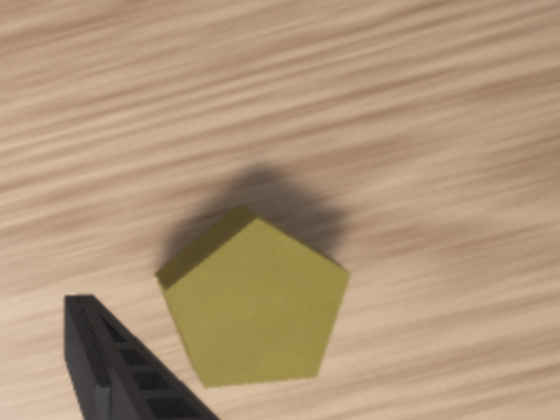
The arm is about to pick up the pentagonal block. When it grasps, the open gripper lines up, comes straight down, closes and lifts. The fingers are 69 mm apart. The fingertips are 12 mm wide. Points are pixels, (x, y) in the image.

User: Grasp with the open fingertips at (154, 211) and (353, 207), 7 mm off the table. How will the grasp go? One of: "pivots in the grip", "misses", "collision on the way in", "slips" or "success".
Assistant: slips
